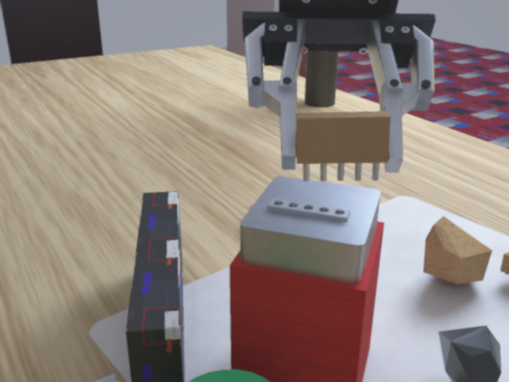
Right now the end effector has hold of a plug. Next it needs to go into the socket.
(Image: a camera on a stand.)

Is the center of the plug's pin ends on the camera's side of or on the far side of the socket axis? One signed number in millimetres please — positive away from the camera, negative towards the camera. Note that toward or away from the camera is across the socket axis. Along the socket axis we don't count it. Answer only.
-12.8
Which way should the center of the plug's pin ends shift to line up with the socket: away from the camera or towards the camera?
away
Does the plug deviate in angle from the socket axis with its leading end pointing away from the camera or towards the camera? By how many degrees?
0 deg
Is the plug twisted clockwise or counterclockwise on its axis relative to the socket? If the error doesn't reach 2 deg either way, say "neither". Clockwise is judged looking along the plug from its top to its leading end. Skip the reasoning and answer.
counterclockwise
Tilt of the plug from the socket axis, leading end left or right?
right
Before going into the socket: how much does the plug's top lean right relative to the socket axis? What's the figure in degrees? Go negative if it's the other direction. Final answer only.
-3
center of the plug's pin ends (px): [340, 179]
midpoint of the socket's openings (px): [308, 207]
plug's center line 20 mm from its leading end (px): [341, 139]
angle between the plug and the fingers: 56 deg
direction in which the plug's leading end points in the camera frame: [0.04, 0.91, 0.41]
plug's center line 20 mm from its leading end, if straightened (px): [343, 139]
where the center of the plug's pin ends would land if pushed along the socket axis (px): [337, 221]
